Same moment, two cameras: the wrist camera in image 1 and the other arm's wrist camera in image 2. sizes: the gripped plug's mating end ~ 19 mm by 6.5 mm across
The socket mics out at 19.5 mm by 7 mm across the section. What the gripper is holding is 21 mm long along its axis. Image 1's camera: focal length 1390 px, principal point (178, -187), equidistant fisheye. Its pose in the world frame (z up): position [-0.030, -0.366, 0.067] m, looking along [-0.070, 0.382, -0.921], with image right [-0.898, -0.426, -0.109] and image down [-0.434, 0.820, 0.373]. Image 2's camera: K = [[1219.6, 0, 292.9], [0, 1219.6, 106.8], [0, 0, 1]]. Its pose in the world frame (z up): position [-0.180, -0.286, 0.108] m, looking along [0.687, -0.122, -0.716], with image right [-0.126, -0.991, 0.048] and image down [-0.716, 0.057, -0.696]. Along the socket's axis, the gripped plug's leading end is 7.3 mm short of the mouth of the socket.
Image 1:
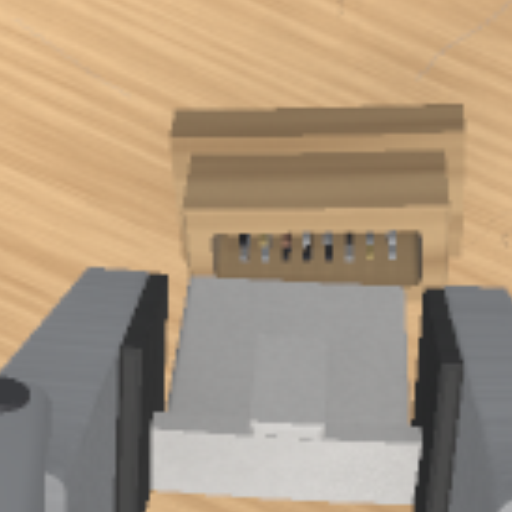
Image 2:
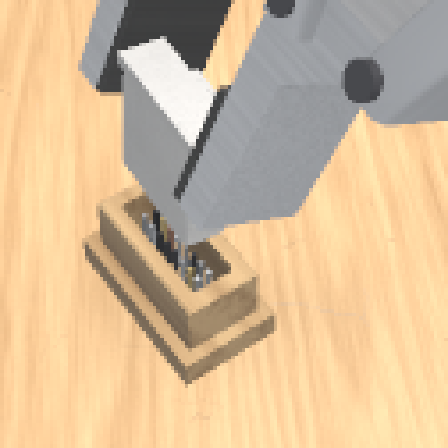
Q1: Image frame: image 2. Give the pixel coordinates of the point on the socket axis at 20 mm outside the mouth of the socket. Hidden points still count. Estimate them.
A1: (172, 145)
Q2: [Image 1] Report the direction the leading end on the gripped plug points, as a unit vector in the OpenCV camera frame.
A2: [0.11, -0.31, 0.94]
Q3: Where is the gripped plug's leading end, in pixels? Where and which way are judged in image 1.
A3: (295, 308)
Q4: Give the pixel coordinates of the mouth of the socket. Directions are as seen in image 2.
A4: (176, 237)
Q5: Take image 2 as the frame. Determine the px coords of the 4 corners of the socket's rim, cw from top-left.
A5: (120, 205), (159, 185), (234, 269), (193, 293)
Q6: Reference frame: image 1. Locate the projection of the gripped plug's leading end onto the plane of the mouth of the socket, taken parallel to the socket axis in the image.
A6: (298, 256)
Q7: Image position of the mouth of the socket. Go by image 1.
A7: (317, 260)
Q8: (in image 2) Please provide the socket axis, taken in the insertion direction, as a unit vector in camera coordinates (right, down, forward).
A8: [-0.05, 0.70, 0.72]
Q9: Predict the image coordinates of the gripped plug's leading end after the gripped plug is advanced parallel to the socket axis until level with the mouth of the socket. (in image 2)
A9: (173, 227)
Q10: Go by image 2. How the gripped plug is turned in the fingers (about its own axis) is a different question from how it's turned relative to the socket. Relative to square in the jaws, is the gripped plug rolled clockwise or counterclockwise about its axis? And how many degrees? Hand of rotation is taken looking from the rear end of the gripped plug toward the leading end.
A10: 0°
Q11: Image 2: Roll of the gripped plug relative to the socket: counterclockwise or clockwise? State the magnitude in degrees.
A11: clockwise, 5°
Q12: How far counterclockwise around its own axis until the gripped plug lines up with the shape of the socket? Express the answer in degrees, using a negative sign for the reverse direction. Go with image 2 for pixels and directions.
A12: 5
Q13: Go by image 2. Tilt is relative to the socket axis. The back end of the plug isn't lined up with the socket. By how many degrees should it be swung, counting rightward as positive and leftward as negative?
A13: -3°
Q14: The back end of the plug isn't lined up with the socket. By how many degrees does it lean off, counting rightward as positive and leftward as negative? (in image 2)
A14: +3°
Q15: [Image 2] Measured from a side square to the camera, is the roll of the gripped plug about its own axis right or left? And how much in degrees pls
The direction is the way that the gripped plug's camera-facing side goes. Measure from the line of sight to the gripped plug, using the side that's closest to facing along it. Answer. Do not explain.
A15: right, 31°
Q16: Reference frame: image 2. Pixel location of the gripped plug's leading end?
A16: (172, 195)
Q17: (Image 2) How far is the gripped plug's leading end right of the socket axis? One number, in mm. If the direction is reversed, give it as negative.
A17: 0
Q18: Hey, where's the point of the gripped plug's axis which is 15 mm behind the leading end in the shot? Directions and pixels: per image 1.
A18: (287, 420)
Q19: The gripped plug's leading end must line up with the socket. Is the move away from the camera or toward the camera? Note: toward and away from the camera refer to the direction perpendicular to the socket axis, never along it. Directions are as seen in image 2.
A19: toward
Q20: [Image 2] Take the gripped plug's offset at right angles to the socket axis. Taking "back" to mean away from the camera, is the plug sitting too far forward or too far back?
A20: too far back
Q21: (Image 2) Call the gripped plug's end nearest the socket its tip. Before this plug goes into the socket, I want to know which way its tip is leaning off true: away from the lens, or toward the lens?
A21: Toward the lens
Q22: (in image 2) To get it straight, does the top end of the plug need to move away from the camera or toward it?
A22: Toward
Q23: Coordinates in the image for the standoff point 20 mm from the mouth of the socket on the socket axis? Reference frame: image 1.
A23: (309, 414)
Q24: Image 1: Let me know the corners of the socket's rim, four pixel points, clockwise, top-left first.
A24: (210, 233), (422, 230), (421, 286), (215, 288)
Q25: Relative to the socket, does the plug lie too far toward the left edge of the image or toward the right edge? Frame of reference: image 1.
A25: It lies too far toward the left edge.
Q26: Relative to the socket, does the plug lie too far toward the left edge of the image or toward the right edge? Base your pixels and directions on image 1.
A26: It lies too far toward the left edge.
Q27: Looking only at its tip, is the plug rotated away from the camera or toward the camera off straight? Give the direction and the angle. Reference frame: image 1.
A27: Away from the camera, 4°
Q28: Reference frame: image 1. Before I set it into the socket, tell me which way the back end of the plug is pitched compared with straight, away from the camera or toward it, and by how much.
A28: Toward the camera by 4°
